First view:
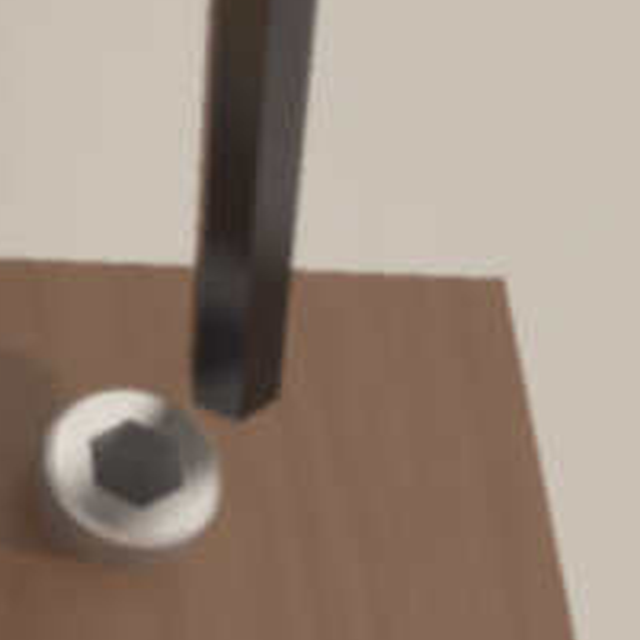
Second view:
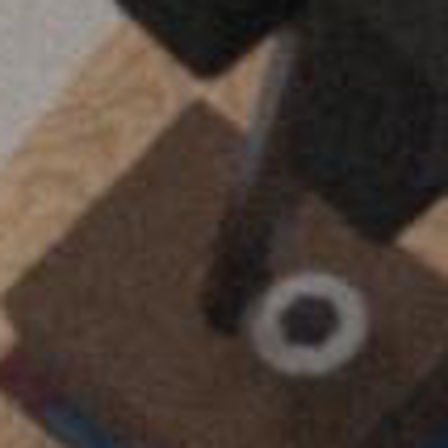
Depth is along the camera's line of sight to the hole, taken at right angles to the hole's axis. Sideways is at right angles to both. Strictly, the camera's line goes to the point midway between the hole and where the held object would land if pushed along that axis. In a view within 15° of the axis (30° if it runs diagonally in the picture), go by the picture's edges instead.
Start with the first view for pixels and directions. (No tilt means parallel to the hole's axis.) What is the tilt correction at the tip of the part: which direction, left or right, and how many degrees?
Left, 14°

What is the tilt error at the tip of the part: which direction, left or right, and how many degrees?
Right, 14°

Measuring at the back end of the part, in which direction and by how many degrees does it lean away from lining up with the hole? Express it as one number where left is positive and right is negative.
+14°

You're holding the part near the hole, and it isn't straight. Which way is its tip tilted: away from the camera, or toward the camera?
away

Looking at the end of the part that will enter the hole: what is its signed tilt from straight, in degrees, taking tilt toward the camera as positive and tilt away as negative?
-8°

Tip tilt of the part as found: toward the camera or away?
As found, the tip is tilted 8° away from the camera.

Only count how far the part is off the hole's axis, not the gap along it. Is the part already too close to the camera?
No

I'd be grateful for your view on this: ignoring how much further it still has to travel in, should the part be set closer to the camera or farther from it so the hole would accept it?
closer

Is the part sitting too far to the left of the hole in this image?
No
